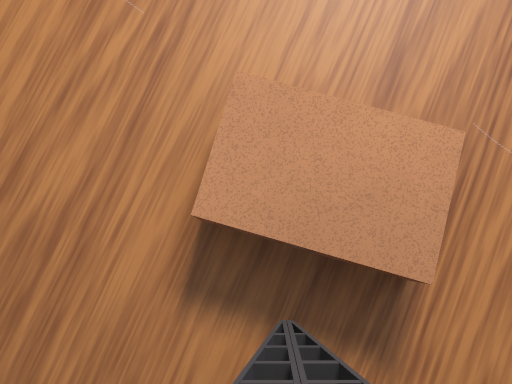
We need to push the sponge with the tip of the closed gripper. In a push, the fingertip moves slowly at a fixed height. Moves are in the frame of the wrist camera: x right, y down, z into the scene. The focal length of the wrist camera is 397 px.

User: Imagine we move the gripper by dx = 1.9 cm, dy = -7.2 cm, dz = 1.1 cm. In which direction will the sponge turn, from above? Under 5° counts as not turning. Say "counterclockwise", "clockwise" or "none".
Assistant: none
